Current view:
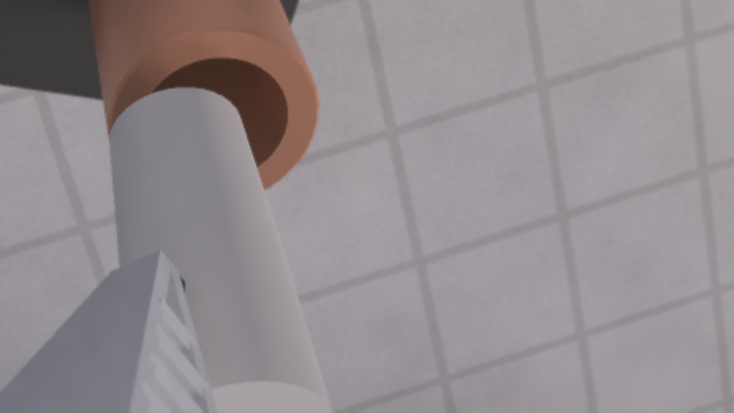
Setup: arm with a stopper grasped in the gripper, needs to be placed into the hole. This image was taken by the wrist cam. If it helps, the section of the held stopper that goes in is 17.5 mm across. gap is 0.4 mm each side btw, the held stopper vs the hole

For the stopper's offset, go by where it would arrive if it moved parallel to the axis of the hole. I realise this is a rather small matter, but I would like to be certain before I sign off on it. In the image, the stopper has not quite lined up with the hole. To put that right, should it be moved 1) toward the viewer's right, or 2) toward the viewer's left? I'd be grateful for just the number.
1
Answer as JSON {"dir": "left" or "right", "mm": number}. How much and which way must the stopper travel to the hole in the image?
{"dir": "right", "mm": 4.9}
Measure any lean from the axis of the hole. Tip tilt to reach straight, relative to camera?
12.1° away from the camera.
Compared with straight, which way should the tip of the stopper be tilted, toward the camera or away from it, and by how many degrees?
Away from the camera, 12.1°
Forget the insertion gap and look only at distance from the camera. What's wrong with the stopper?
Too close to the camera.
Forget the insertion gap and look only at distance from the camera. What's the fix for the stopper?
Move it away from the camera.
